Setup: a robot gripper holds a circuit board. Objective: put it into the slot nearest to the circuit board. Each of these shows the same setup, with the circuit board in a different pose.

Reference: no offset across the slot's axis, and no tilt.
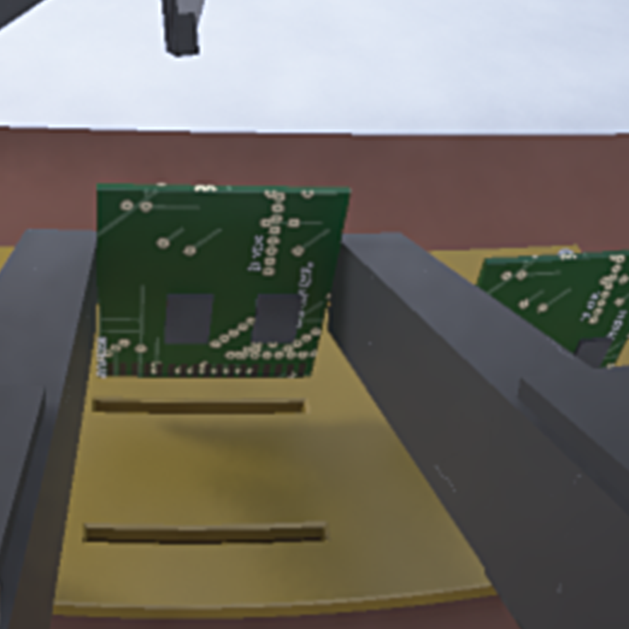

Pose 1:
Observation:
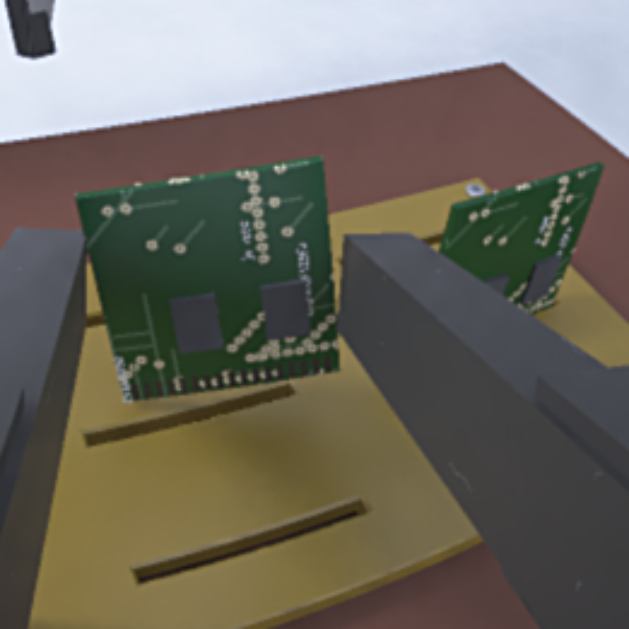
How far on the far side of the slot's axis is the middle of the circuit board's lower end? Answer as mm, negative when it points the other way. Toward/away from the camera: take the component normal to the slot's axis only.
2.9

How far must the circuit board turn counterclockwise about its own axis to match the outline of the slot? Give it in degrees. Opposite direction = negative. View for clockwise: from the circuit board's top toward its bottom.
19

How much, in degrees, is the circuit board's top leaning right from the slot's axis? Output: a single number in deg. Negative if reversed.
-13

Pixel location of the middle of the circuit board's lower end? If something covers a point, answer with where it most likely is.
(232, 386)

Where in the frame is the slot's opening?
(194, 413)

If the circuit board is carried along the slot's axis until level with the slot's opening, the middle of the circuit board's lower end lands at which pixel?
(229, 404)

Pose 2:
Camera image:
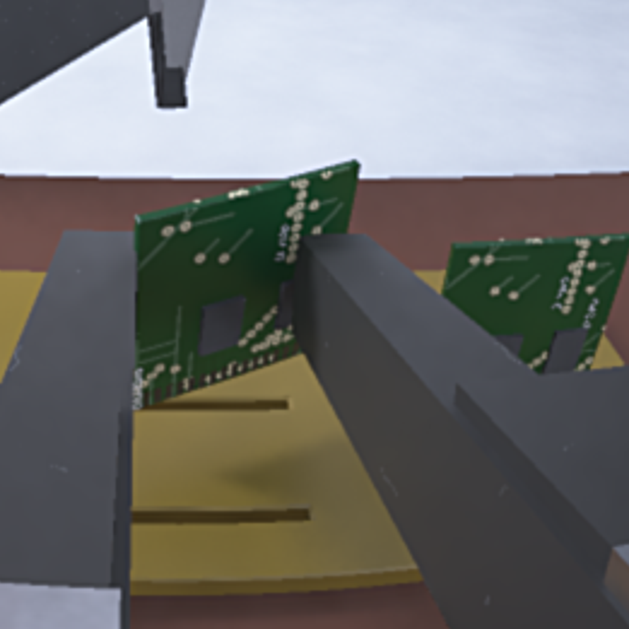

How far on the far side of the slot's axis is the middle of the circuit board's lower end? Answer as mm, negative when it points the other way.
-4.1

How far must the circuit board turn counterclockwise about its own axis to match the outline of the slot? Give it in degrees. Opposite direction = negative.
-24

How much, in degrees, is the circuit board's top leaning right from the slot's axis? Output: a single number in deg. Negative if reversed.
1

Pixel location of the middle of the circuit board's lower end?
(230, 376)

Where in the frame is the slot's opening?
(187, 404)

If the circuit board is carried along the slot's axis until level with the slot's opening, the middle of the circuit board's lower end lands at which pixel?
(225, 422)

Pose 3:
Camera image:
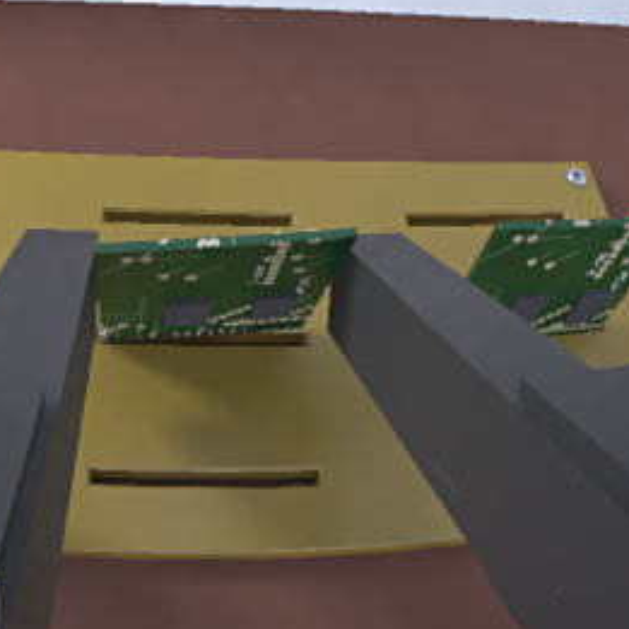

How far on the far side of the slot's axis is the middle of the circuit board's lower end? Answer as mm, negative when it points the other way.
0.3

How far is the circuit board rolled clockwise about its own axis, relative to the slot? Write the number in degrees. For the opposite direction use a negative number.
-5

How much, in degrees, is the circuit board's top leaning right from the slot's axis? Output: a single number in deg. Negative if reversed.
2

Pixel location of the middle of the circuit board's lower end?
(201, 332)

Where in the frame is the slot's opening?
(203, 337)

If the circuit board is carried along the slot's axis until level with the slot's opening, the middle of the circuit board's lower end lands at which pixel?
(201, 335)

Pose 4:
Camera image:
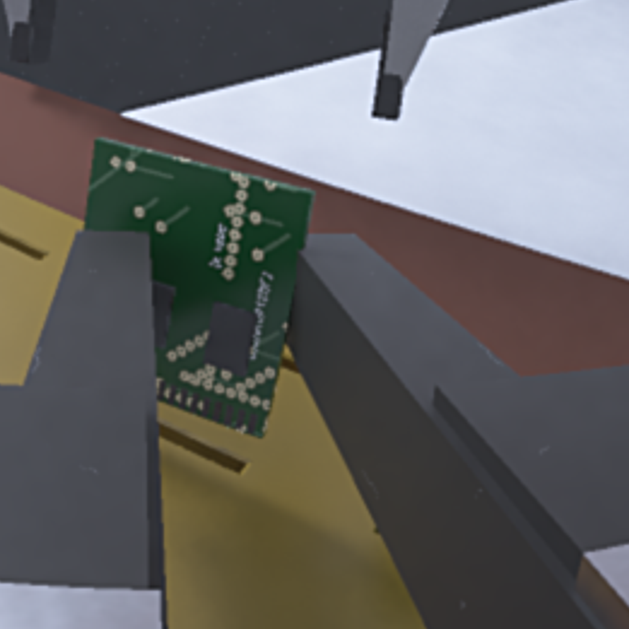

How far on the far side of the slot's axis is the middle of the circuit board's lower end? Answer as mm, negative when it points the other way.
-2.0

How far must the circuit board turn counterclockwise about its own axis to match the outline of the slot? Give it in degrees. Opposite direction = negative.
-1

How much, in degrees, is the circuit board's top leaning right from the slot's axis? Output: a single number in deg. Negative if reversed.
4

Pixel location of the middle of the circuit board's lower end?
(160, 400)

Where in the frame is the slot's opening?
(146, 420)

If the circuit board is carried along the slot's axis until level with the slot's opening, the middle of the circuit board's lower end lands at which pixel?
(158, 430)

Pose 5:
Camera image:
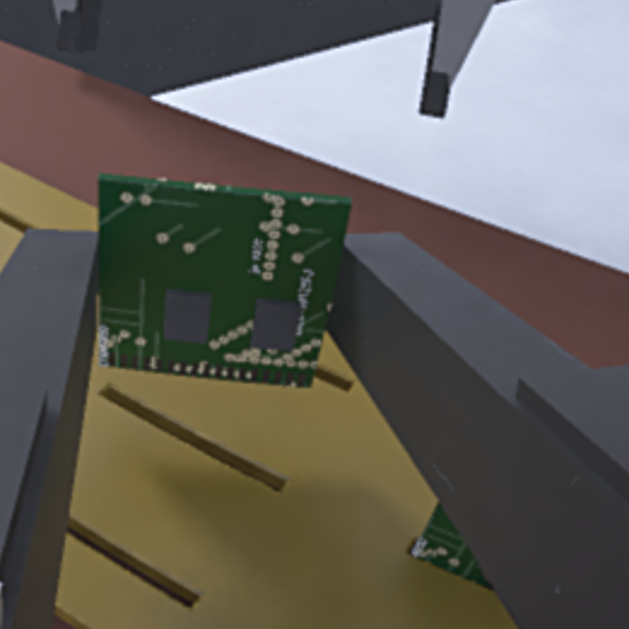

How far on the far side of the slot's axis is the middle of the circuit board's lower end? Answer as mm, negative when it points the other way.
4.8

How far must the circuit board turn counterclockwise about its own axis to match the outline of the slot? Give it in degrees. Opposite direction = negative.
-27

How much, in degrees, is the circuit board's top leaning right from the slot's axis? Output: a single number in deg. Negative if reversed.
0

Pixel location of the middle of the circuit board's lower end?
(205, 376)

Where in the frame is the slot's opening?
(190, 436)

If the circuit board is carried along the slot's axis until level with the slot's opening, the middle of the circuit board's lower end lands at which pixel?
(200, 416)

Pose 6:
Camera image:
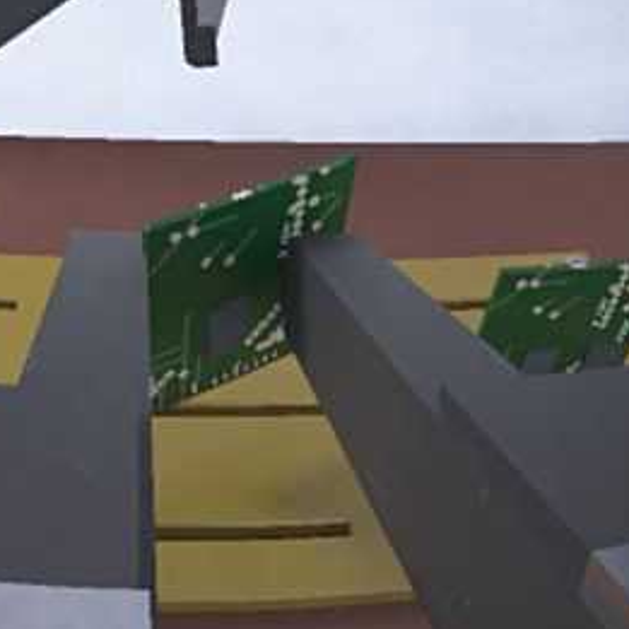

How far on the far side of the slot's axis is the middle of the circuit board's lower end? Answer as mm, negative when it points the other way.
-4.0

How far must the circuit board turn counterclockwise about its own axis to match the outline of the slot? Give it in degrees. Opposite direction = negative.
-29

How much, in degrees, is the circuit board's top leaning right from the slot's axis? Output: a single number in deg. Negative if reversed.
-1

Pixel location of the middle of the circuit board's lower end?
(235, 375)

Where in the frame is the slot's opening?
(231, 409)

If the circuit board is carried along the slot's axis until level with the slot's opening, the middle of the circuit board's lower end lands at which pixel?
(227, 426)

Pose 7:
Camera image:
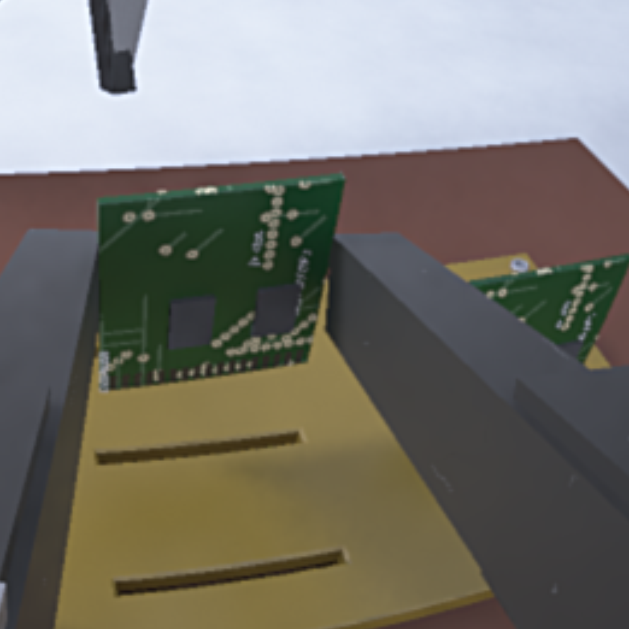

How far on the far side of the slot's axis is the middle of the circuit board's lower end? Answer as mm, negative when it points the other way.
3.5

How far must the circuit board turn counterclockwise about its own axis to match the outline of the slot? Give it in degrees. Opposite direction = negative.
-2

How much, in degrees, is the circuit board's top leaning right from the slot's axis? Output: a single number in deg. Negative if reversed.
-1

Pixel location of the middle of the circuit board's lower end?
(205, 375)

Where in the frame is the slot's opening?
(202, 447)

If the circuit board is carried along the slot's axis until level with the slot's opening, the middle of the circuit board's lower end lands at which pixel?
(197, 432)
